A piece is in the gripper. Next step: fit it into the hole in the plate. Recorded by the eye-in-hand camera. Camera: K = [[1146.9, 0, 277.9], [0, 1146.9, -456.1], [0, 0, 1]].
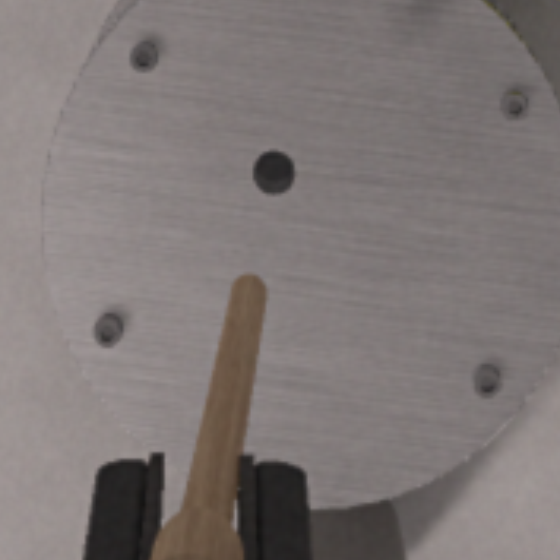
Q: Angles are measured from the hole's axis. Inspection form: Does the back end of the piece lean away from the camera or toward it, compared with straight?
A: The back end leans 6° toward the camera.
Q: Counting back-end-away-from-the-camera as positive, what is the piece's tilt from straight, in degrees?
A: -6 degrees
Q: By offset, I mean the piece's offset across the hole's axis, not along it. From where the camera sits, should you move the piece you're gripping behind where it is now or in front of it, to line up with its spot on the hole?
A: In front
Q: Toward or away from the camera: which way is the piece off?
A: Away from the camera
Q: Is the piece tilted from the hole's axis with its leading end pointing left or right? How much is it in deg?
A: right, 3 degrees
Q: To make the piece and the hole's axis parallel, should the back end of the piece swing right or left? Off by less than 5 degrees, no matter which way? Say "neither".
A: neither
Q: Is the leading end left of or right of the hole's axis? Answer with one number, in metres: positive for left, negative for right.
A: 0.003
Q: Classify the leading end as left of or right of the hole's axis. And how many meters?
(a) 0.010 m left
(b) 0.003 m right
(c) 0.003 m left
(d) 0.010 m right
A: c
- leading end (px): [249, 294]
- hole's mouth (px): [274, 172]
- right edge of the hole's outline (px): [295, 173]
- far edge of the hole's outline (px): [273, 195]
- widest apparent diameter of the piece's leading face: 41 px
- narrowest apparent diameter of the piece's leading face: 36 px
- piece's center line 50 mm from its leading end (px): [211, 493]
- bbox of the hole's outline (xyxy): [252, 150, 295, 195]
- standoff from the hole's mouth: 0.029 m
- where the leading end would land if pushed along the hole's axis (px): [253, 203]
